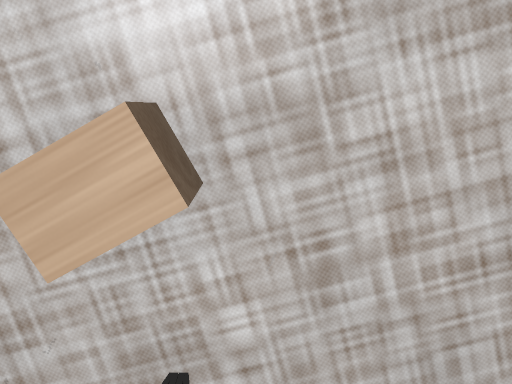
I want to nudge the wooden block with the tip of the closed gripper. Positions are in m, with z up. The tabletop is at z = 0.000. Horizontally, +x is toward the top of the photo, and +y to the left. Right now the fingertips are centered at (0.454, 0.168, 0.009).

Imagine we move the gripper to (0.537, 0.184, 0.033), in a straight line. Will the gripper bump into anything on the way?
Yes.

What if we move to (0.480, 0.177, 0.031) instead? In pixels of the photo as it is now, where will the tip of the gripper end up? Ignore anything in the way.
(134, 353)
